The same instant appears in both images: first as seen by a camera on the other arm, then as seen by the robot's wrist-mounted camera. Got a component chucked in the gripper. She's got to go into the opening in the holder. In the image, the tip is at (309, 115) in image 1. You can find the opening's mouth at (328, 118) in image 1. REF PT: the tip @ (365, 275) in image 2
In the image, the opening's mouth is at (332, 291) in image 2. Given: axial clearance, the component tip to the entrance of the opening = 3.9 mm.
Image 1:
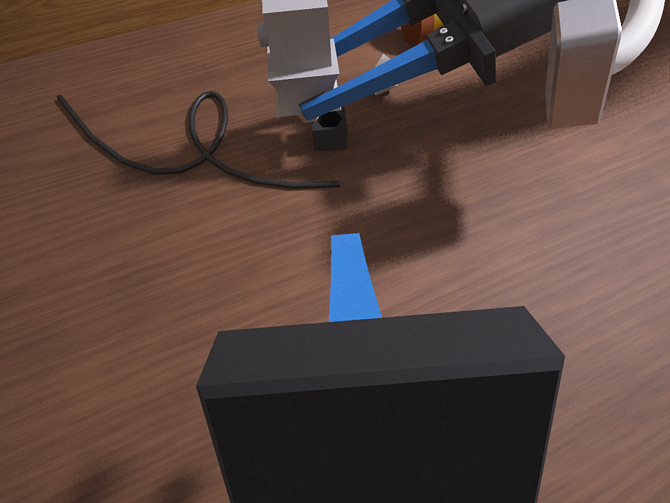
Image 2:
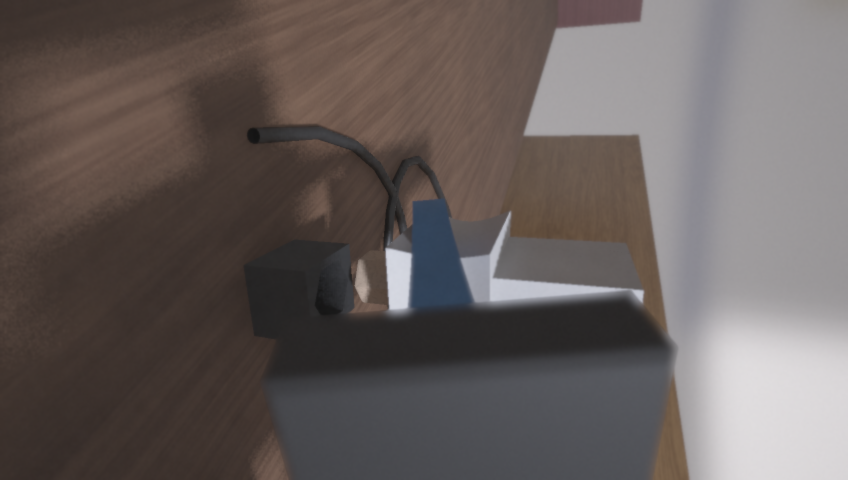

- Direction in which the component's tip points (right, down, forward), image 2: [-0.96, -0.05, 0.29]
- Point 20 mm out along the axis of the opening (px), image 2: (398, 299)

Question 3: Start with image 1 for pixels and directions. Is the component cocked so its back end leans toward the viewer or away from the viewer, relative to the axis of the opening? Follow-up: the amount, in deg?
0°
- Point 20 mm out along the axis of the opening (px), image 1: (327, 93)
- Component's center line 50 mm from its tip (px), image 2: (535, 290)
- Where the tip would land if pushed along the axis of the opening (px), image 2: (353, 274)

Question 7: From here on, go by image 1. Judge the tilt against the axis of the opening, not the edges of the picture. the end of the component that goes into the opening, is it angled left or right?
right

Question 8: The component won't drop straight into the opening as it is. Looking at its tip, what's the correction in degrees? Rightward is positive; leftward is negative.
-2°
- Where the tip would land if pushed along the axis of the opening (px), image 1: (309, 120)
